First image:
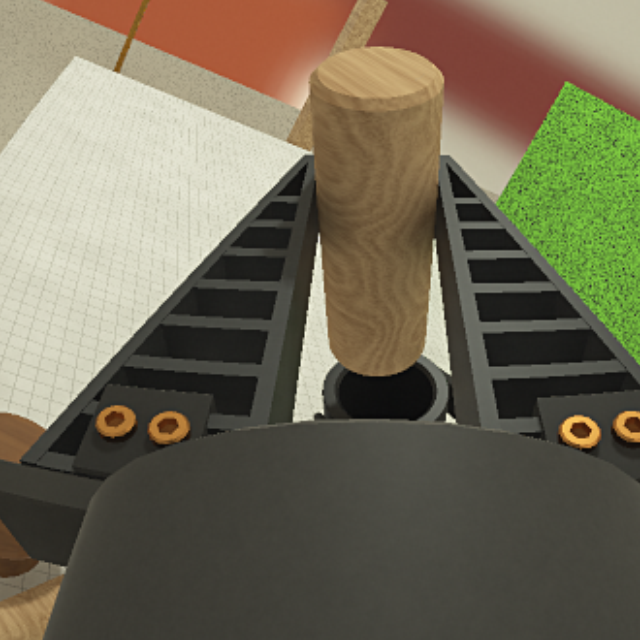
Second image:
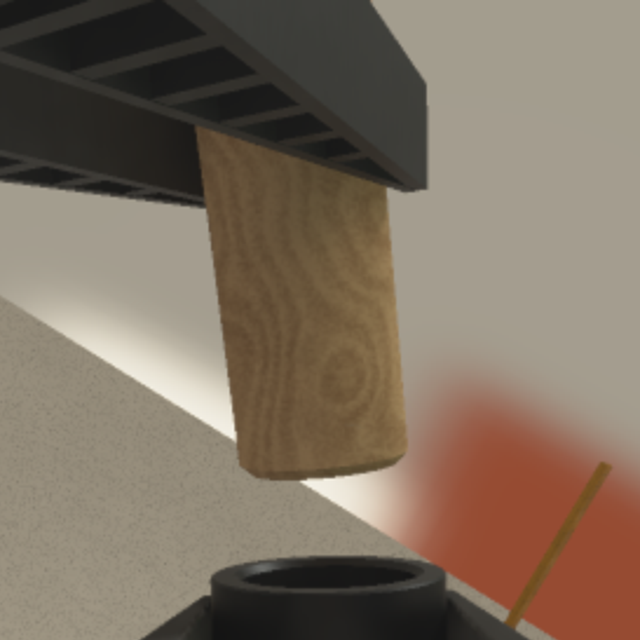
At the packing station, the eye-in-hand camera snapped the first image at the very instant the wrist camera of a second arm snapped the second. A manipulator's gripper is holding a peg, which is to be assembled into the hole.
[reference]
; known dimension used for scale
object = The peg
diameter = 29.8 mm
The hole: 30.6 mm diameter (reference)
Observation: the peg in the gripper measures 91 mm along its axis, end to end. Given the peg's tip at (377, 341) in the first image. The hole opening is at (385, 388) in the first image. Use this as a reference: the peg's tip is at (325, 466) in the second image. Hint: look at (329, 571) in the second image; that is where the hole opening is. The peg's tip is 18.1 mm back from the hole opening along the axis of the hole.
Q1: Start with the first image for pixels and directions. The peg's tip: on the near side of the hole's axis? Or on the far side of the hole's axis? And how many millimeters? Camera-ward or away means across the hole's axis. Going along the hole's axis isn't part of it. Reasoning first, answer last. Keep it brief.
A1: The first image: leading end at (377, 341), hole at (385, 388)
The second image: leading end at (325, 466), hole at (329, 571)
Let g be the gap along the axis, d the offset away from the first image's camera, and s the offset to the right in the first image
s ≈ -3.1 mm
In the first image it looks 14.7 mm out along the axis: 0.67 g + 0.74 d + 0.01 s = 14.7
In the second image it looks 18.6 mm out along the axis: 0.99 g + 0.13 d - 0.1 s = 18.6
Solving: g = 18.0 mm, d = 3.6 mm
=> far side, 3.6 mm

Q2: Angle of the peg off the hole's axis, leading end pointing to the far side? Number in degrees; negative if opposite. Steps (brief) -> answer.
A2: If it were straight, the peg would be seen about 47° from end-on
It's seen about 39° from end-on
Its back end leans 47 - 39 = 8° to the near side, so its leading end points to the far side
=> 8
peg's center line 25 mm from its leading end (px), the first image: (377, 285)
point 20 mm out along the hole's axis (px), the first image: (387, 344)
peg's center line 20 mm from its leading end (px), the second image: (313, 351)
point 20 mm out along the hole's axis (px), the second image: (327, 457)
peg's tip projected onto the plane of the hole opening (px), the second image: (327, 567)
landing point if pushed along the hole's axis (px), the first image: (376, 380)
